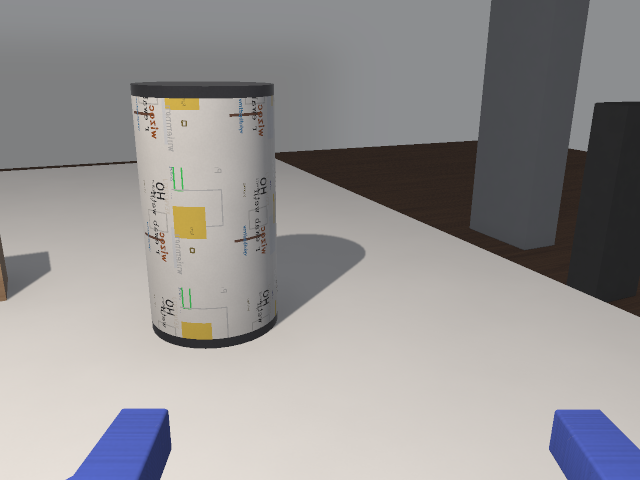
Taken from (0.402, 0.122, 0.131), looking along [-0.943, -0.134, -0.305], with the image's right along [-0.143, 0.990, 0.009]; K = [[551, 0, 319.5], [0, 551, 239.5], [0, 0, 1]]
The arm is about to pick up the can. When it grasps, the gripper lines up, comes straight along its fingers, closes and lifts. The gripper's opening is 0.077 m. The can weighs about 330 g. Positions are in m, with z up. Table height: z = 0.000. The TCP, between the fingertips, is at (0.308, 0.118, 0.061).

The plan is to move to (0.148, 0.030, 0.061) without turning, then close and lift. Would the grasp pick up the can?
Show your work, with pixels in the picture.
Open fingertips: (129, 211) and (284, 211)
Their height above the table: 0.061 m
Way in: clear.
The fingers overlap it by 0.027 m from their tips.
Width at the pads: 0.064 m
Once gripped, the pads press on it about 10° from head-on.
Weight: about 330 g
Center of mass: (210, 208)
The pads can hold that.
Answer: Yes
